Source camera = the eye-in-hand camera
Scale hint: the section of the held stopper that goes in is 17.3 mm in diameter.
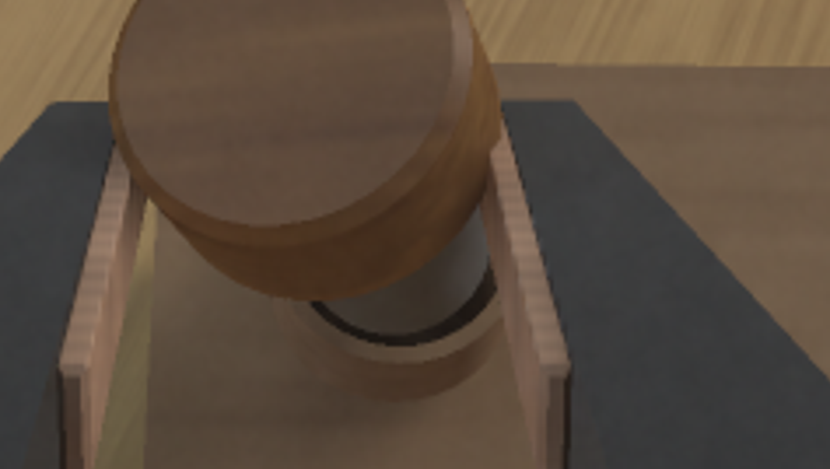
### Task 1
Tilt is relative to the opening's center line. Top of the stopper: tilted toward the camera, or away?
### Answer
Toward
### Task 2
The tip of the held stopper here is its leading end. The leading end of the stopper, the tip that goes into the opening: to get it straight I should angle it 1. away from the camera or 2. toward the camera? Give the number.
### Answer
2
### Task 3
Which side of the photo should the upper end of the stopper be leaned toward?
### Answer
The right.
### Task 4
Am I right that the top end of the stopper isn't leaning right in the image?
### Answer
Yes
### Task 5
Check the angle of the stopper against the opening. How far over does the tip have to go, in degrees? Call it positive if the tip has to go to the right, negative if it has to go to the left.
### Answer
-15°
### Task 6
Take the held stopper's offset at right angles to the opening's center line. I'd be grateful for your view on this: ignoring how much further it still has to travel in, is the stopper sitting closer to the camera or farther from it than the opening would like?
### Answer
closer
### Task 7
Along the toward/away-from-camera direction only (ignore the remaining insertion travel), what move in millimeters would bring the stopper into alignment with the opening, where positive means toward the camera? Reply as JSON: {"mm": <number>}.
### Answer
{"mm": -2}
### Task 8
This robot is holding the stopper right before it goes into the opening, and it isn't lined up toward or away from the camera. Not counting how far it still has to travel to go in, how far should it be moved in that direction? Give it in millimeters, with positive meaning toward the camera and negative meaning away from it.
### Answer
-2 mm
